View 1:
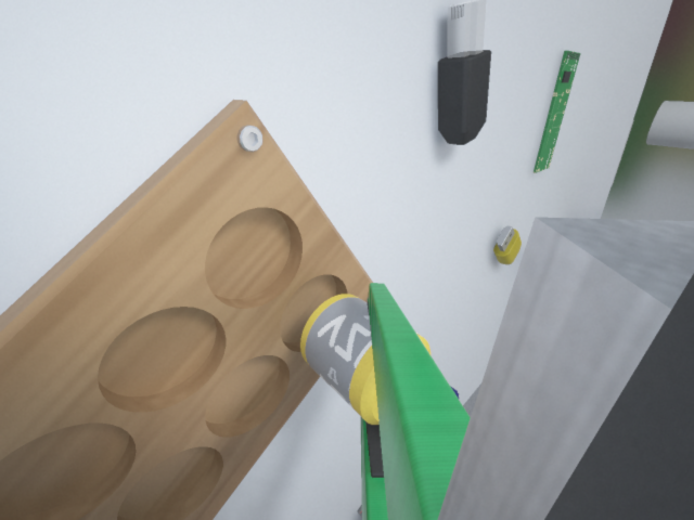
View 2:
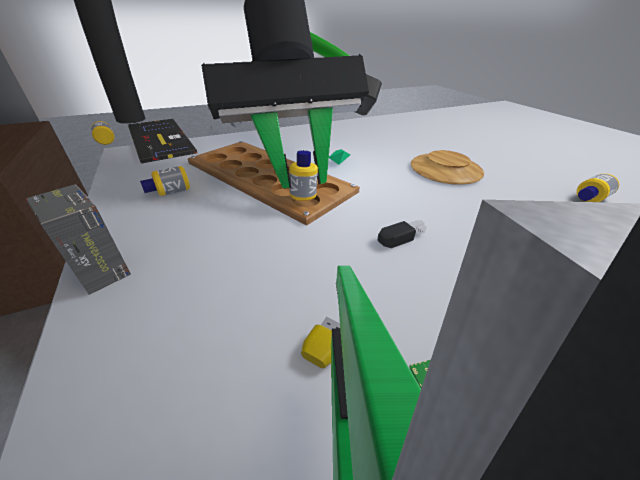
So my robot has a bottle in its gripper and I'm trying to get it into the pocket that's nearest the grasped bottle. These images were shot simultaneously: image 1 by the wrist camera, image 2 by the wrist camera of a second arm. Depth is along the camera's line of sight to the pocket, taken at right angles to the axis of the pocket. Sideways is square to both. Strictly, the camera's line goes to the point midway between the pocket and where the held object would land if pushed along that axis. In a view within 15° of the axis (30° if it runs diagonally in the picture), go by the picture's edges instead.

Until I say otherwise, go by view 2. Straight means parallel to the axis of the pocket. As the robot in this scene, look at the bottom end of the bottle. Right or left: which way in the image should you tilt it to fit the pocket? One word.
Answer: right
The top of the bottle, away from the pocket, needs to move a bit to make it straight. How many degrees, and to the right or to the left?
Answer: 2° to the left
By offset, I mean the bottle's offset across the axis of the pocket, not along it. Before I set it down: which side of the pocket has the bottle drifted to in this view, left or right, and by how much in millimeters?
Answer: Left, 3 millimeters
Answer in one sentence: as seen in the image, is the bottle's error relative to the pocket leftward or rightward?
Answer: Its error is leftward.
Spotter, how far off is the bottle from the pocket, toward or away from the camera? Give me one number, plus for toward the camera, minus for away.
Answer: +3 mm
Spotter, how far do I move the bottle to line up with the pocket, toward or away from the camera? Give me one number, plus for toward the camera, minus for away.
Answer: -3 mm
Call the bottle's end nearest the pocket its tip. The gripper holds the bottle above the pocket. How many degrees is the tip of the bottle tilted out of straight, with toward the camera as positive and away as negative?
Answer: +5°
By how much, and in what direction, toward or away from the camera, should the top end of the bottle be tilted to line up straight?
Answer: 5° toward the camera
